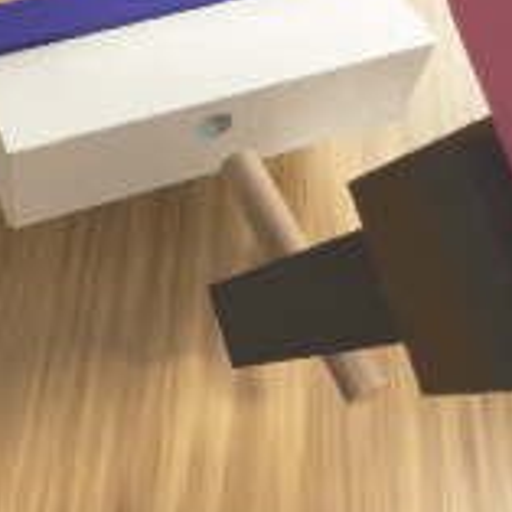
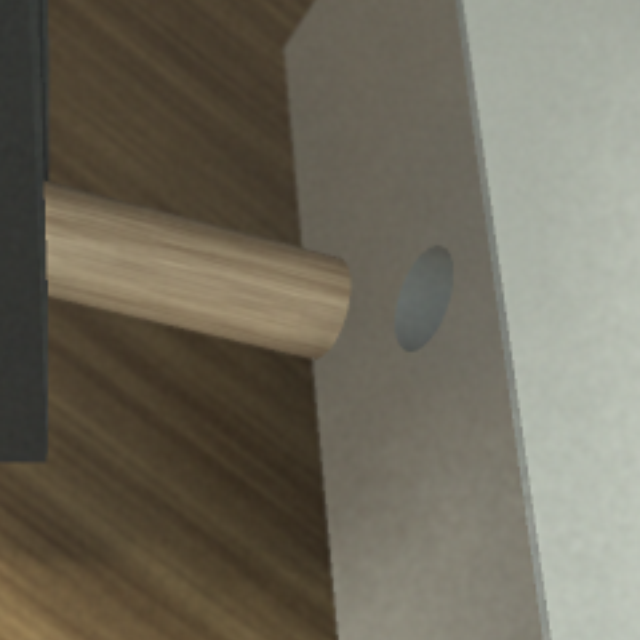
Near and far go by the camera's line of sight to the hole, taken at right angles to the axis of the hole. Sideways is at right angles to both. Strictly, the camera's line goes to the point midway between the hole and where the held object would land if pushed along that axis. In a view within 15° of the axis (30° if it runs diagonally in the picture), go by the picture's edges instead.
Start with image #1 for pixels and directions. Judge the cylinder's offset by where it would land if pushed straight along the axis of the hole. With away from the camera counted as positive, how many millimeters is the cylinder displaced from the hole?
2.8 mm
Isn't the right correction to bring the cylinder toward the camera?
Yes
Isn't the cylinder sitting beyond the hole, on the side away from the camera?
Yes
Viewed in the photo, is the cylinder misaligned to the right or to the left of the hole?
Right
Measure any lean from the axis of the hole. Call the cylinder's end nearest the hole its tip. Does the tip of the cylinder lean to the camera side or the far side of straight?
It leans to the camera side, by 2°.
